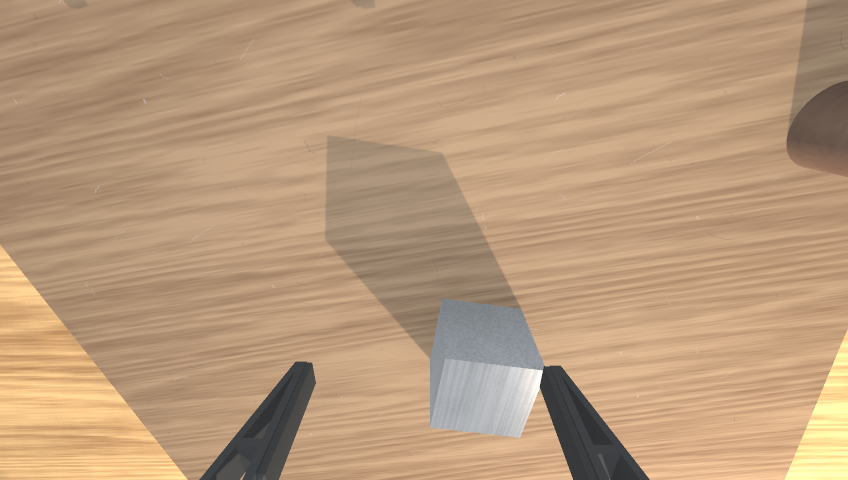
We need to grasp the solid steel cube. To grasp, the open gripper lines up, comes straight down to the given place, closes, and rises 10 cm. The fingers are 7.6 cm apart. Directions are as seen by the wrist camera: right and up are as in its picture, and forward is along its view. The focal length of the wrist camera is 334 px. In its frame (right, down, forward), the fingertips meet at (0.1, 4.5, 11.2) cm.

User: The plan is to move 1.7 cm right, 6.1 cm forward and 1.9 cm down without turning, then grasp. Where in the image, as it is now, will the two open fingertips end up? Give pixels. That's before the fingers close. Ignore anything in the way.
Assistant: (385, 361) and (532, 364)

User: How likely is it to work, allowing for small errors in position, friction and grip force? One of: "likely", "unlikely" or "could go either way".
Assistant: likely

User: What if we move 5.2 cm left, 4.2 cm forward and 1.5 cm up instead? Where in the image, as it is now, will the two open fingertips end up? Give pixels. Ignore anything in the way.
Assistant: (233, 302) and (396, 305)

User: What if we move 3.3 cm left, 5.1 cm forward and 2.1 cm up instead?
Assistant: (280, 287) and (435, 289)

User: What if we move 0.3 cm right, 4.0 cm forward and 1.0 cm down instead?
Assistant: (348, 359) and (516, 362)

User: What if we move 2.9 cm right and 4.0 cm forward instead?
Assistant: (407, 337) and (575, 340)

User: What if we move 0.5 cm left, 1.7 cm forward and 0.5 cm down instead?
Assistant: (314, 366) and (511, 370)

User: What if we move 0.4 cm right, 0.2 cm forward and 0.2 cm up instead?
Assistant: (327, 363) and (550, 366)
